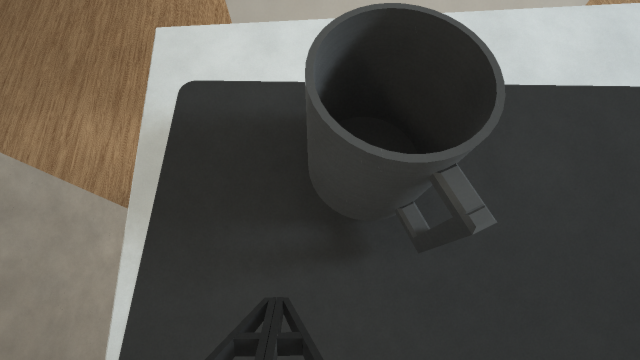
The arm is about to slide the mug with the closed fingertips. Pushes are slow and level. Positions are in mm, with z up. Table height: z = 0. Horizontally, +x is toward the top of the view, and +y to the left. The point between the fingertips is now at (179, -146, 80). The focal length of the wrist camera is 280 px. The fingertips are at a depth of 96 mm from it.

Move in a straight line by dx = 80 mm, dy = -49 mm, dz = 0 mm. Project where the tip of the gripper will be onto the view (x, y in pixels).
(394, 110)

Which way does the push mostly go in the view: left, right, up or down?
up

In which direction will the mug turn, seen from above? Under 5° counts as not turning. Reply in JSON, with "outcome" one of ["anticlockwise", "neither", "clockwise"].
{"outcome": "neither"}
